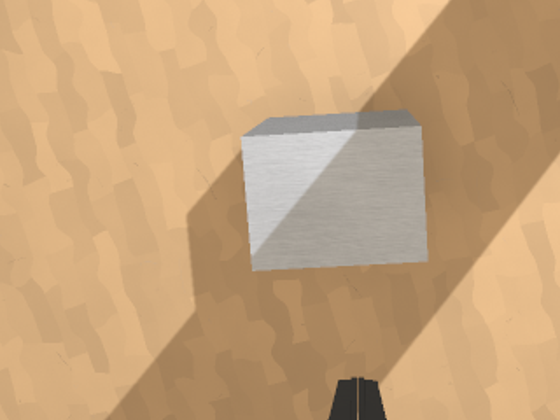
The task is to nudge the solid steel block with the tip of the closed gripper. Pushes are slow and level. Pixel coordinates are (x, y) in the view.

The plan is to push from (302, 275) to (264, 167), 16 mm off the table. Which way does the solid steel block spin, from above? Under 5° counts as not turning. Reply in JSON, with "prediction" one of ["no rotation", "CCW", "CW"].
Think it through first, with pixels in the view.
In the view, it goes mostly up.
The center of mass is at (338, 180). Projected to the push's height, it's at (339, 172).
The push's line passes left of the center of mass.
Pushing up, left of the center of mass, turns it clockwise.
Answer: {"prediction": "CW"}
